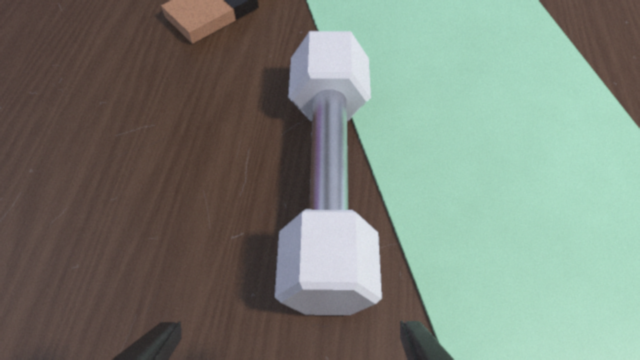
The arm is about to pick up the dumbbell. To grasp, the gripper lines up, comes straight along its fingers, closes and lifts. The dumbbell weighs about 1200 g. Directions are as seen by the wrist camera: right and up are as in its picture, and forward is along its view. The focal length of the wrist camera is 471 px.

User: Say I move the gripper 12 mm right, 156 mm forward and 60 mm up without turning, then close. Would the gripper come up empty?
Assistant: No
